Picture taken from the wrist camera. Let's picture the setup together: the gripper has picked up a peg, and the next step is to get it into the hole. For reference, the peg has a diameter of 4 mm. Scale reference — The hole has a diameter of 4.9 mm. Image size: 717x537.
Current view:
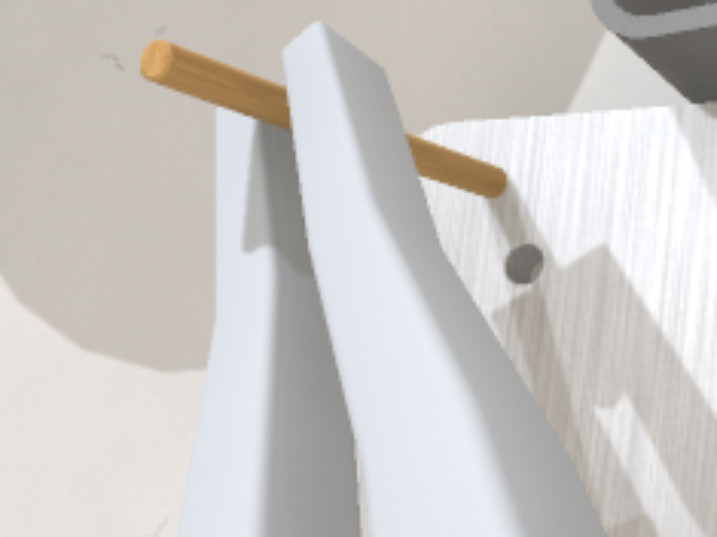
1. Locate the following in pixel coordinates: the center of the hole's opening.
[523, 263]
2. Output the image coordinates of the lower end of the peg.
[494, 183]
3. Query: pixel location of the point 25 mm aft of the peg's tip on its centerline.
[375, 140]
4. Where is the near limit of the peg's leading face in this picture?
[506, 190]
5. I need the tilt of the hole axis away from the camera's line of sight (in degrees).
30.9
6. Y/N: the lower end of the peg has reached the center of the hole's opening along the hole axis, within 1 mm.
yes
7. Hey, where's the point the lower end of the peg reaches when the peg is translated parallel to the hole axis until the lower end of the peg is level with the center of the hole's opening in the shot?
[495, 184]
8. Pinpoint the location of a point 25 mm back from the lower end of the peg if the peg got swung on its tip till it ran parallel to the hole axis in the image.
[386, 116]
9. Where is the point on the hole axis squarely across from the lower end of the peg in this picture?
[522, 263]
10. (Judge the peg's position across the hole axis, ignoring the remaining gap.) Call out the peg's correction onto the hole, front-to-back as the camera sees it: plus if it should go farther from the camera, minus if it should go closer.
-9.2 mm
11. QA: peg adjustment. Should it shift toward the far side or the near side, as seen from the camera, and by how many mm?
Near side, 9.2 mm
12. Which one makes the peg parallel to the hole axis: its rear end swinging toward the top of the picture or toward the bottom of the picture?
up
